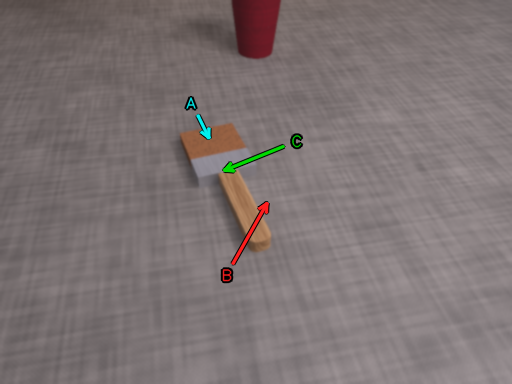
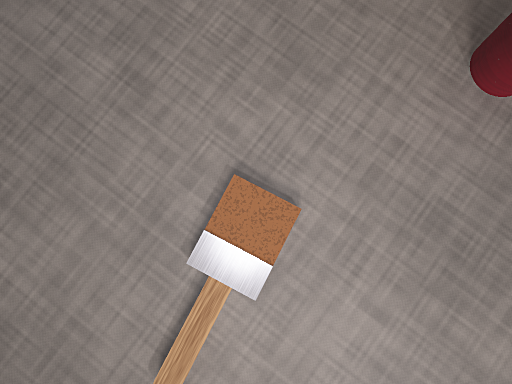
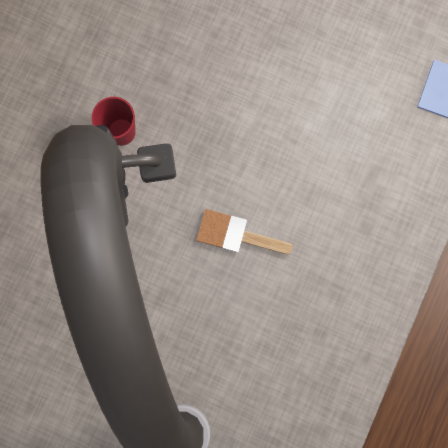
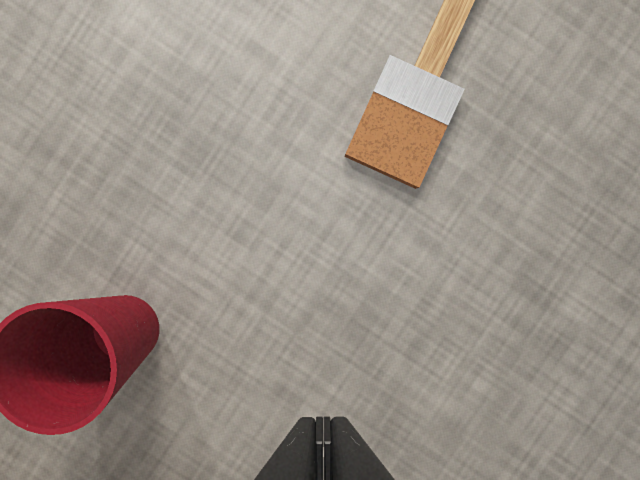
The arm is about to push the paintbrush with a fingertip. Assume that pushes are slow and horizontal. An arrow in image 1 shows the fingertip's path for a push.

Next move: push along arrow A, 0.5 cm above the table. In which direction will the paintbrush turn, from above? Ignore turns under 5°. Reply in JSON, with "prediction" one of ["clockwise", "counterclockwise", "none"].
{"prediction": "none"}
